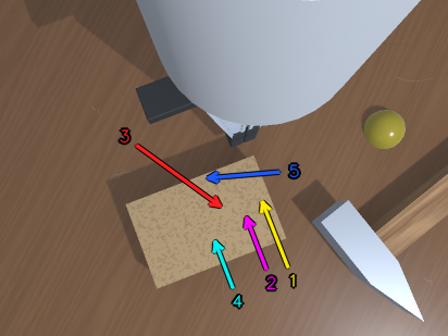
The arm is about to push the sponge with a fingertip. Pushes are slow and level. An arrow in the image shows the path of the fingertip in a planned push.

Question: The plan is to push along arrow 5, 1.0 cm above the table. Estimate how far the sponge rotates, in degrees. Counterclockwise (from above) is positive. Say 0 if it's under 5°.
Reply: 25
